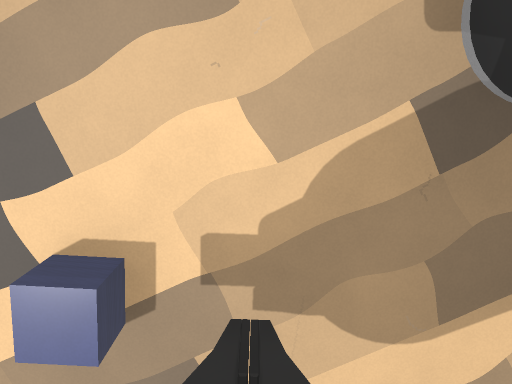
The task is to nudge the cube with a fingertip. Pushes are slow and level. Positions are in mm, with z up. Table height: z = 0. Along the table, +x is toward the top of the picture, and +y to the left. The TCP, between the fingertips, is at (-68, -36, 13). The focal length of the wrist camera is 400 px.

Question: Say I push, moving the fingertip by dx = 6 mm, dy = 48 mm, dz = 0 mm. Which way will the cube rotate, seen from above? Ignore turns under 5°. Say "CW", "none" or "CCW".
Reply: none
